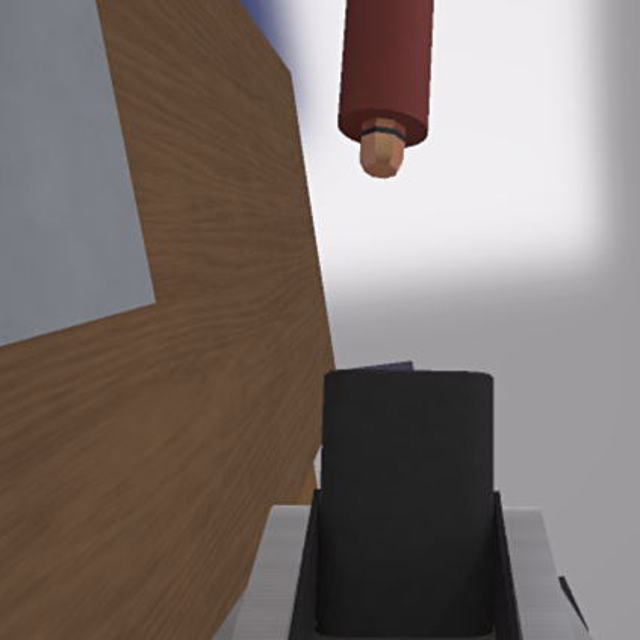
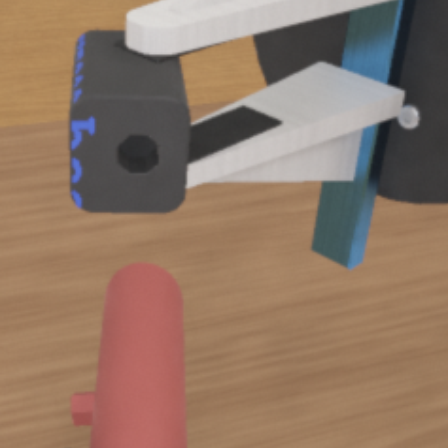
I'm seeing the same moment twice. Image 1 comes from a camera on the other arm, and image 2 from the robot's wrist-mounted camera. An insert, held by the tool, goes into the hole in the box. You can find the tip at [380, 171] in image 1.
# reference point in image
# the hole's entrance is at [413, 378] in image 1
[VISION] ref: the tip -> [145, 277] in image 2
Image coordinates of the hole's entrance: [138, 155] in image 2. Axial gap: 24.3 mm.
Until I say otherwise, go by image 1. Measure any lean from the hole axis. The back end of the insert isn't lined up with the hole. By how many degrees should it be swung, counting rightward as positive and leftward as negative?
-2°
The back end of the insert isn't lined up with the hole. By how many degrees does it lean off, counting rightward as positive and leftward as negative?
+2°
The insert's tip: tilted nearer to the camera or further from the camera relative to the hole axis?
Nearer
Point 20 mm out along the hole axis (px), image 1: [416, 207]
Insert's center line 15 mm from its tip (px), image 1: [387, 56]
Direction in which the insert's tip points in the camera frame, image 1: [-0.04, 0.98, -0.19]
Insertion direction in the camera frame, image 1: [-0.01, 0.99, -0.14]
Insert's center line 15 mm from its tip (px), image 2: [142, 353]
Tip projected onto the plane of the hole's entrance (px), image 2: [139, 182]
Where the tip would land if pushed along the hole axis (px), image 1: [375, 377]
